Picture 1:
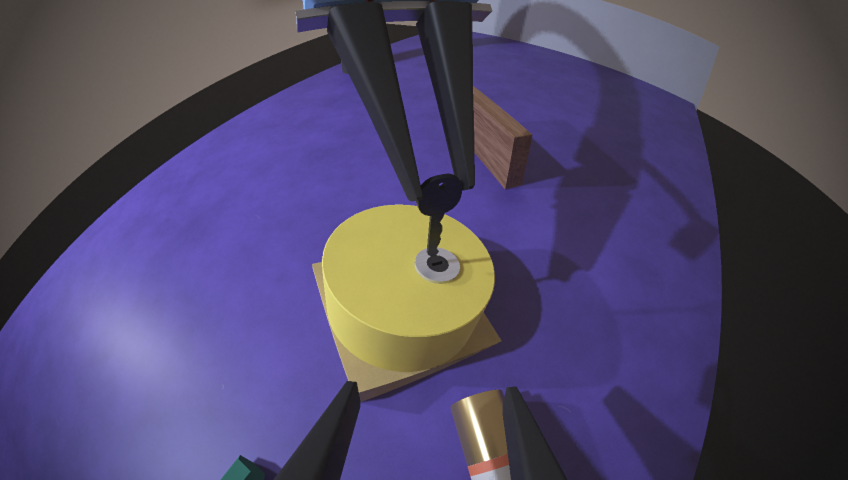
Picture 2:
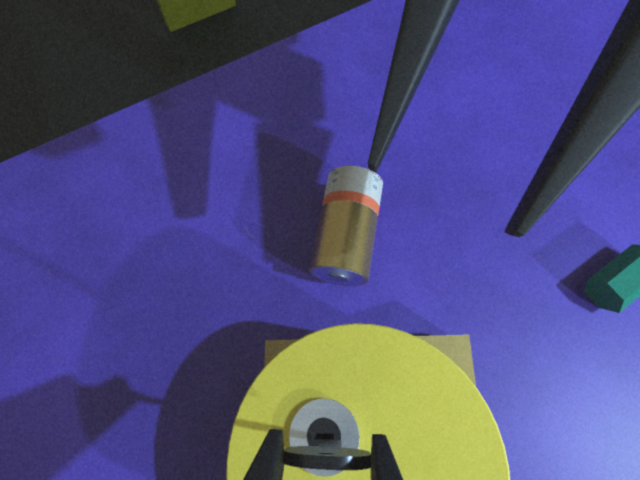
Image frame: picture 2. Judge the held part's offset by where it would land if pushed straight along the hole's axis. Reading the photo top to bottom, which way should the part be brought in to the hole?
Toward the top

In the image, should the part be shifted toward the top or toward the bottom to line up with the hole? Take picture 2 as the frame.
Toward the top

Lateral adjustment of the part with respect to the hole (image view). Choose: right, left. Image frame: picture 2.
Left

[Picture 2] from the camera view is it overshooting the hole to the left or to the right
to the right

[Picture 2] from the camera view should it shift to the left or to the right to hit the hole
to the left

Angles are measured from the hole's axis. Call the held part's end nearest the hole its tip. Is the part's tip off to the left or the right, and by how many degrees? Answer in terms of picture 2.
The left, 7°

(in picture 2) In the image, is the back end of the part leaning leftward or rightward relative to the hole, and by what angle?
Rightward, 7°
